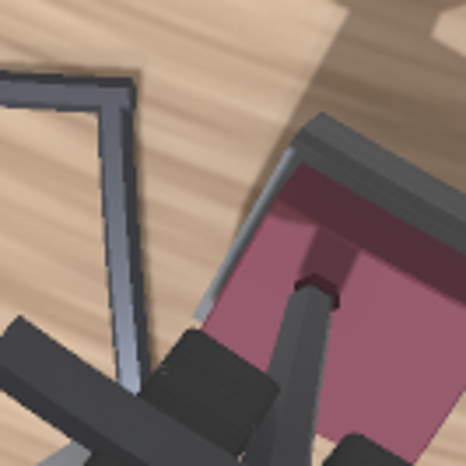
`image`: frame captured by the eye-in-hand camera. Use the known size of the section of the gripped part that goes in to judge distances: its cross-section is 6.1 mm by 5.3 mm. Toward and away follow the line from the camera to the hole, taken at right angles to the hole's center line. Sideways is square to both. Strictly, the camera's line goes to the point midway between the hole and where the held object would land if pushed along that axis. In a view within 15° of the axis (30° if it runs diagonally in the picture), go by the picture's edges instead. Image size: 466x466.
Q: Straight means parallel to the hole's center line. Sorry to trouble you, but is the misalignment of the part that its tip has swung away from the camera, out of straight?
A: Yes
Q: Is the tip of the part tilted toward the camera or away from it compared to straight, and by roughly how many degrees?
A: Away from the camera, 16°
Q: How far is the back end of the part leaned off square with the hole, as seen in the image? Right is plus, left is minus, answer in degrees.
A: 4°
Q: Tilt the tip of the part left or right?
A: Right
